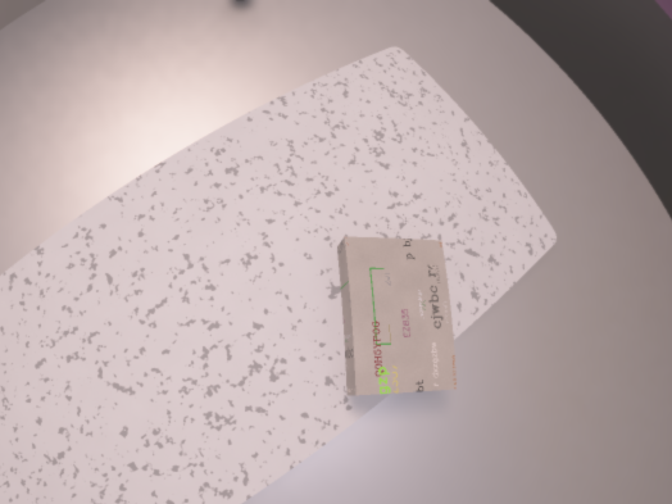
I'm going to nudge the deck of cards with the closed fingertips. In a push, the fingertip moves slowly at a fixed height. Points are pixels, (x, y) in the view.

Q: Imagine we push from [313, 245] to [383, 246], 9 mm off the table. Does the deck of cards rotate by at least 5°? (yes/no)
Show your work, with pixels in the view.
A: In the view, it goes mostly right.
The center of mass is at [398, 315].
The push's line passes above the center of mass.
Pushing right, above the center of mass, turns it clockwise.
Answer: yes
